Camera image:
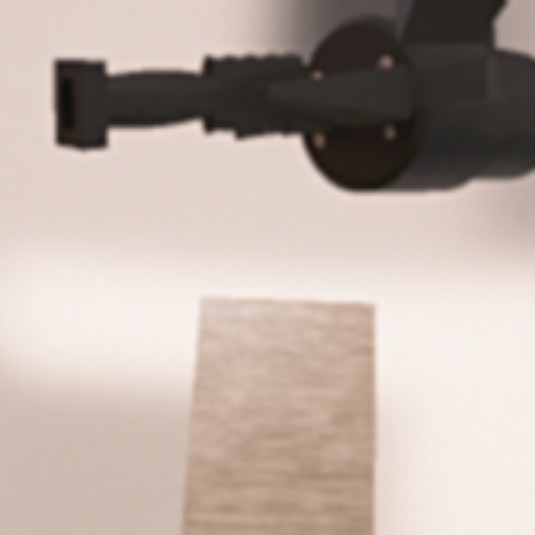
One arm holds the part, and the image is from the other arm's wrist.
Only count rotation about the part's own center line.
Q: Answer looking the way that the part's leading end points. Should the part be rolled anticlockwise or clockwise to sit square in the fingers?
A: clockwise
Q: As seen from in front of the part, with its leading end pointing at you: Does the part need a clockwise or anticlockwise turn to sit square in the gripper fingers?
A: anticlockwise
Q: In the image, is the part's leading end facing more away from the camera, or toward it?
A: toward
